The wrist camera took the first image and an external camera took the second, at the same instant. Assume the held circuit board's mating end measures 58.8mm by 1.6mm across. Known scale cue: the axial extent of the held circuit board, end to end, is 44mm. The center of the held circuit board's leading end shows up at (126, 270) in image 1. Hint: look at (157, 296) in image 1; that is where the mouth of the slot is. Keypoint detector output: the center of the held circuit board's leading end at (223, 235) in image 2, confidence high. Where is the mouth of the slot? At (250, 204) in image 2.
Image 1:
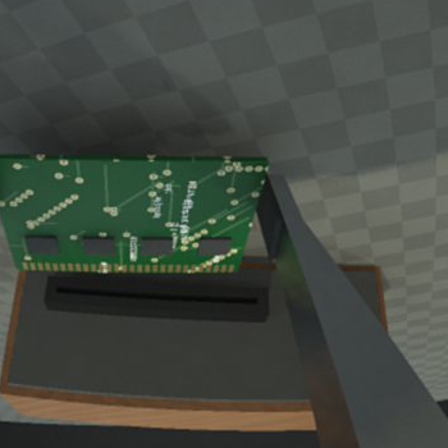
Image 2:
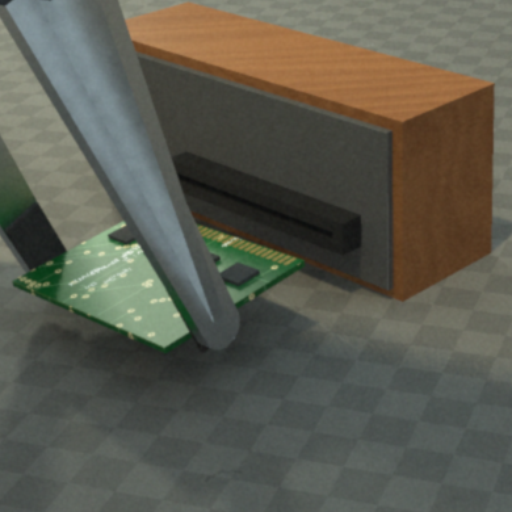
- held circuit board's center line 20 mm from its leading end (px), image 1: (126, 225)
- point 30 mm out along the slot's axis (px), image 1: (159, 250)
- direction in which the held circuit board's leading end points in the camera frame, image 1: [-0.02, 0.67, 0.75]
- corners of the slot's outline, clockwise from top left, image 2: (176, 172), (331, 231), (331, 239), (177, 180)
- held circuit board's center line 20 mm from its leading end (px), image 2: (162, 270)
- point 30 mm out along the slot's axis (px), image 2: (163, 242)
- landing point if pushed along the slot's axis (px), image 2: (273, 212)
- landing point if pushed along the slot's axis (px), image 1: (128, 294)

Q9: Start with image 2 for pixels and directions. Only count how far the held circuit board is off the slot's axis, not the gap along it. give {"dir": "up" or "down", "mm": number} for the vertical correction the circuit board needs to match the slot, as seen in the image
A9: {"dir": "up", "mm": 4.3}

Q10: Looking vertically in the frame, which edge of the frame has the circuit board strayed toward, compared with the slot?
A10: The bottom edge

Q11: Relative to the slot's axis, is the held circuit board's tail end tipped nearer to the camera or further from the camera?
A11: further

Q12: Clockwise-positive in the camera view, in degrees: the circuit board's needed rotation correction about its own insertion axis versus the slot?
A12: 4°

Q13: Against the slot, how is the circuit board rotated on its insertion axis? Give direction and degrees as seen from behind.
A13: Anticlockwise 4°

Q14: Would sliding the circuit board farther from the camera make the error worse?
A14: No

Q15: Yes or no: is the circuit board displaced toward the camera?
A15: Yes

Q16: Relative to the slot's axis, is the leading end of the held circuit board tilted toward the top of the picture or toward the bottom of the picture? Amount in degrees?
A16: 5° up

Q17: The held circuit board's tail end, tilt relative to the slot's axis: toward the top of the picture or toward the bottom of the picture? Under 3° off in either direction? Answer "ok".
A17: down
